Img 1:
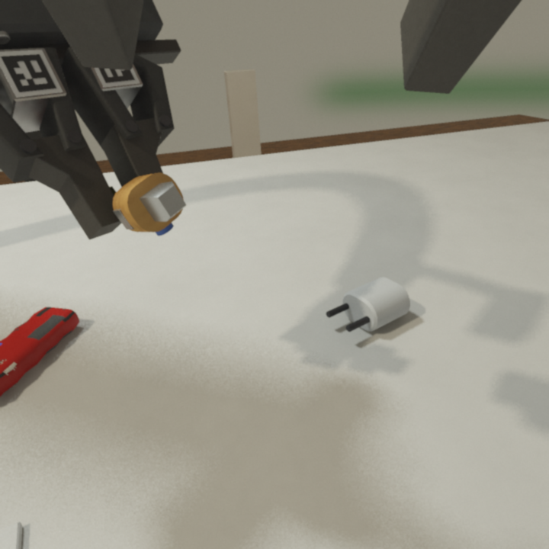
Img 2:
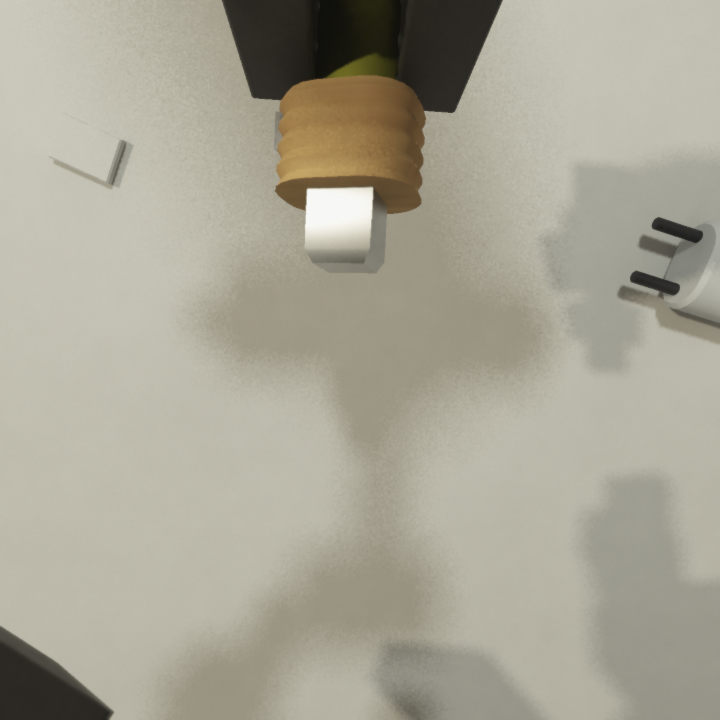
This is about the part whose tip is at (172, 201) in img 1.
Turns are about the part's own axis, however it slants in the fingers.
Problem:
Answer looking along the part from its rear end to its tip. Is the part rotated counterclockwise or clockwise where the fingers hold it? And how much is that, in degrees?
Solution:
clockwise, 16.9°
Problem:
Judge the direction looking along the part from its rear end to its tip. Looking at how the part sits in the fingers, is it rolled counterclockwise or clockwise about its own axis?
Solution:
clockwise
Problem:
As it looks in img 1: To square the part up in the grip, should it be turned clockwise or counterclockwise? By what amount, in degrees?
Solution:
clockwise, 16.9°
